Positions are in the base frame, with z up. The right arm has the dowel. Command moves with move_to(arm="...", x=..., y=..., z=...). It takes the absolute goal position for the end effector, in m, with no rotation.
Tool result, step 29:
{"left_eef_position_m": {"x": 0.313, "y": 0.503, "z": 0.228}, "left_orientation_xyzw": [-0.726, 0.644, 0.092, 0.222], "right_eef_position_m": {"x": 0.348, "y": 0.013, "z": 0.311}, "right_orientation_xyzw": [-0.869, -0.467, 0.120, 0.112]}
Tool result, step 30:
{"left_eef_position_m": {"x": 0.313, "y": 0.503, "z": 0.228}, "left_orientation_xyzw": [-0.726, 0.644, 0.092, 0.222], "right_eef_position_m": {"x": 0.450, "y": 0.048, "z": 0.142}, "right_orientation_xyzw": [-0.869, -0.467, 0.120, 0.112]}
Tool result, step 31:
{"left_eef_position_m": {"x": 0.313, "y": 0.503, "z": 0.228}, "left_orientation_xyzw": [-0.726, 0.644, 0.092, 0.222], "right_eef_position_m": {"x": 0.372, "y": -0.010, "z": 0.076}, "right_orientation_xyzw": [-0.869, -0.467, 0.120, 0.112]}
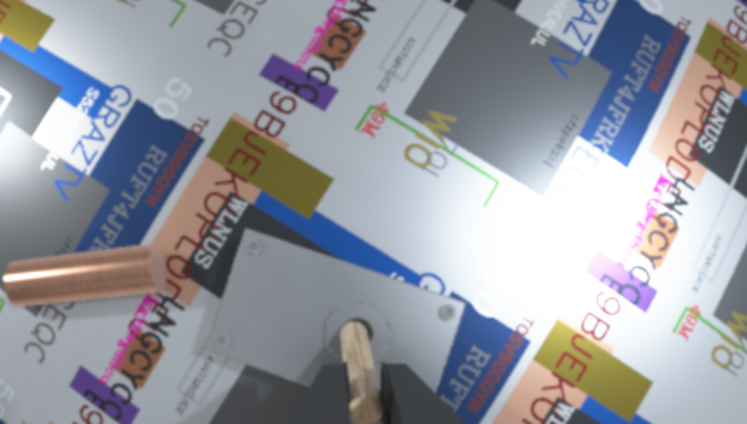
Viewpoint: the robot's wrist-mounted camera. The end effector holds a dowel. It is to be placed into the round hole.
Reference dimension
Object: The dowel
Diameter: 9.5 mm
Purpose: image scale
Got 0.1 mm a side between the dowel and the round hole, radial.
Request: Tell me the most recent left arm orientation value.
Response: [-0.726, 0.644, 0.092, 0.222]

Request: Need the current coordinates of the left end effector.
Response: {"x": 0.313, "y": 0.503, "z": 0.228}
